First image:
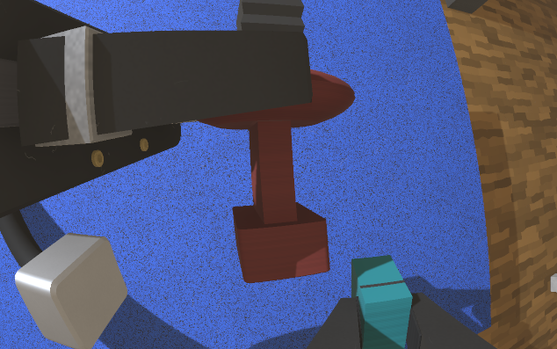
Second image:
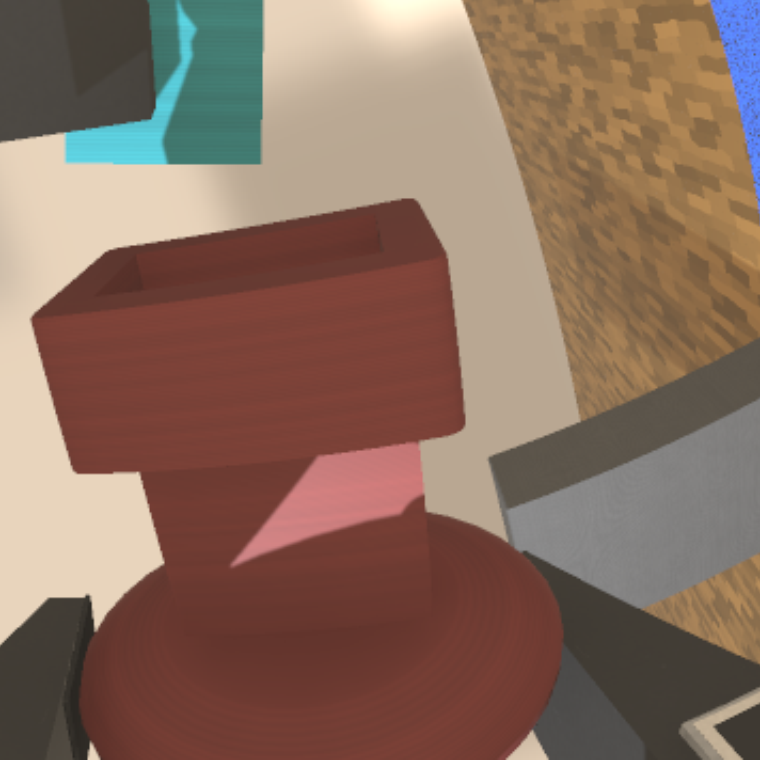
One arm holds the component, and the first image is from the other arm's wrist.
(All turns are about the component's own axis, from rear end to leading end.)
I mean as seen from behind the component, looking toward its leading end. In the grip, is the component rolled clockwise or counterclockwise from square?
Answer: Counterclockwise
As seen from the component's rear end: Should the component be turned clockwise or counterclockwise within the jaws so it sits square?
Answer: Clockwise
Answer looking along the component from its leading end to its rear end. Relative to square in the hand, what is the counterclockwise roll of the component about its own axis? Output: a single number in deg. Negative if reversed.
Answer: -12
